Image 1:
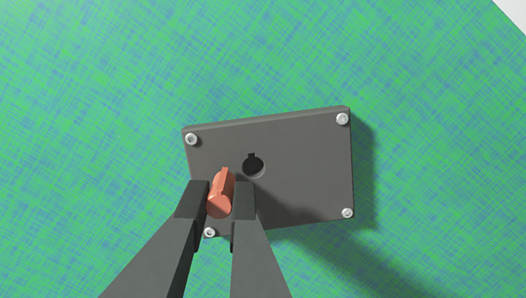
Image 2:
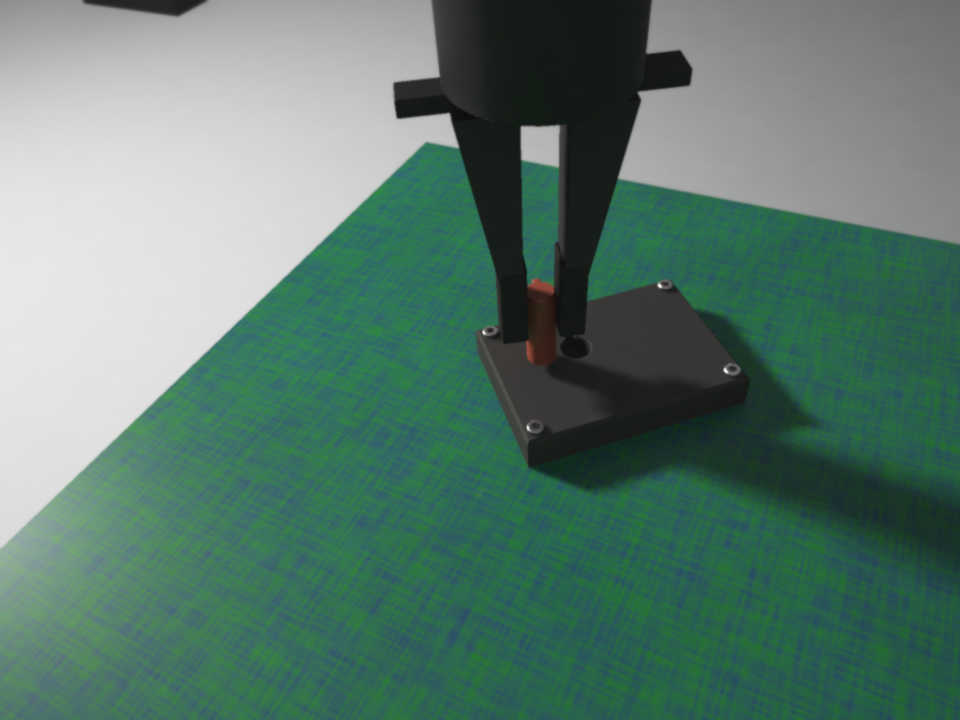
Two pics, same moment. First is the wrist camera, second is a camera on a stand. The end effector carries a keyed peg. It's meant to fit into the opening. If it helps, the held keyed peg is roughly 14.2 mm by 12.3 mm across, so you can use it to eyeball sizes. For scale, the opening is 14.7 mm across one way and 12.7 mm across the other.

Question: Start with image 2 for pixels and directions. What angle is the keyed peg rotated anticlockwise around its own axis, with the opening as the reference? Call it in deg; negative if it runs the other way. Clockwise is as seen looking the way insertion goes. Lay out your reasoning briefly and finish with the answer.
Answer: Across its tip, its midline runs from (528, 357) to (555, 354)
Matched to the opening, that would run from (529, 359) to (554, 352)
So it's rolled about 11° clockwise
Answer: -11

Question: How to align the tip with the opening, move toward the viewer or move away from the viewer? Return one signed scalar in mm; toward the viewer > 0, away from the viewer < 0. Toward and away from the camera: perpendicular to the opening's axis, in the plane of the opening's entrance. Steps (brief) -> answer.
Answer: Image 2: tip at (542, 356), opening at (576, 347)
Image 1: tip at (225, 180), opening at (253, 167)
Let g be the gap along the axis, d the offset away from image 2's camera, and s the offset to the right in image 2
s ≈ -14.4 mm
In image 2 it looks -4.1 mm out along the axis: 0.72 g + 0.7 d + 0.02 s = -4.1
In image 1 it looks 6.3 mm out along the axis: 0.32 g - 0.91 d + 0.27 s = 6.3
Solving: g = 4.2 mm, d = -9.7 mm
Answer: -9.7

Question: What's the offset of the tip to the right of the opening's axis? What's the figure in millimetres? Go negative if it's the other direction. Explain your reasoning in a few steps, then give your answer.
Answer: Tip at (542, 356), opening at (576, 347)
Gap along the axis ≈ 4.3 mm
Pushed straight in, it lands at (542, 363)
Its miss has a component of 34.0 px to the left
Scale that way ≈ 2.36 px/mm
Offset = 34.0 / 2.36 = 14.4 mm
Answer: -14.4

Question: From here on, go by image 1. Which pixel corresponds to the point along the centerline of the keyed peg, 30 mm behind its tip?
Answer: (219, 202)

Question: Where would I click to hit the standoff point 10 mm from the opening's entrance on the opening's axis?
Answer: (253, 173)

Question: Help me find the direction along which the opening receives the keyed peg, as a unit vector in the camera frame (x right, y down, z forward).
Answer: [-0.05, -0.25, 0.97]

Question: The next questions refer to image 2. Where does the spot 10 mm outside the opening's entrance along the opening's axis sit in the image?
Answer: (576, 330)

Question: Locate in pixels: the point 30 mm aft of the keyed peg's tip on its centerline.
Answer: (540, 300)

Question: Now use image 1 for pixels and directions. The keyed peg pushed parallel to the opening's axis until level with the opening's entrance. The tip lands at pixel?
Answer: (225, 177)
